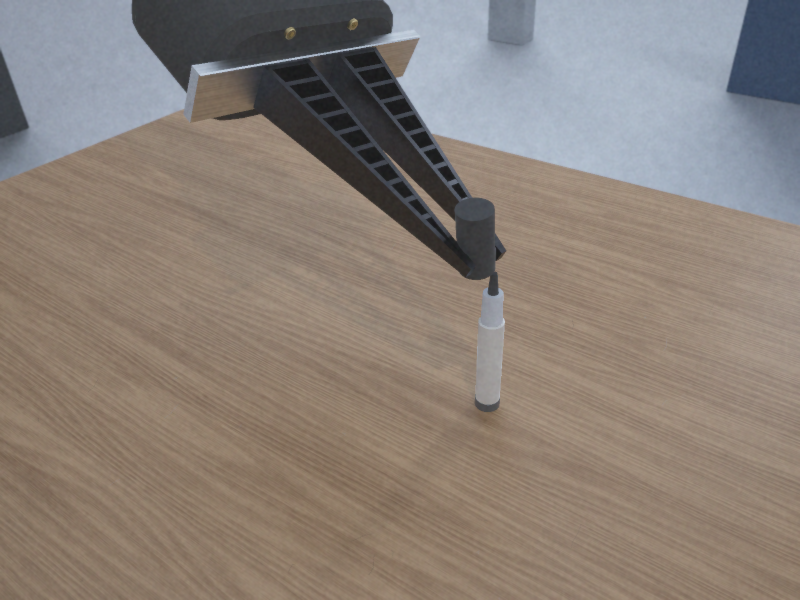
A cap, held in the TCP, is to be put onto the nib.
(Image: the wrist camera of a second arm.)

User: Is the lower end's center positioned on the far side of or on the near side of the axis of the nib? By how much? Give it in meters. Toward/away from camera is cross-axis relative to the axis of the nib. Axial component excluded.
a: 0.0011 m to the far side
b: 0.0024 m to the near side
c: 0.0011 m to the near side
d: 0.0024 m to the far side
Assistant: b

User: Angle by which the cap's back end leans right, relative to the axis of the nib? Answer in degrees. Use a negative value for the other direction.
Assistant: -3

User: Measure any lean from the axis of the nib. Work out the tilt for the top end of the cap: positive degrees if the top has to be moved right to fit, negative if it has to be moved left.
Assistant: +3°

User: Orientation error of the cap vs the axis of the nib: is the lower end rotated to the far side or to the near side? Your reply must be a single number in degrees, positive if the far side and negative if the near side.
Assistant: +7

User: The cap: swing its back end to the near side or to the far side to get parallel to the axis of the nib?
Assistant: far side

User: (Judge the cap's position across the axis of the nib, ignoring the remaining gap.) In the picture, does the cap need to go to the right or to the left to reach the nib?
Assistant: It needs to go to the right.

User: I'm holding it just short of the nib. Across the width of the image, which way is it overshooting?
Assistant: To the left.

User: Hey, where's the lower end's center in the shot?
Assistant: [476, 268]

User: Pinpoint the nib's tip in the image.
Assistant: [494, 273]

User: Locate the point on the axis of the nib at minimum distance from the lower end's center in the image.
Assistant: [494, 265]

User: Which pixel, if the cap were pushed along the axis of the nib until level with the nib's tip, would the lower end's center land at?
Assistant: [476, 276]
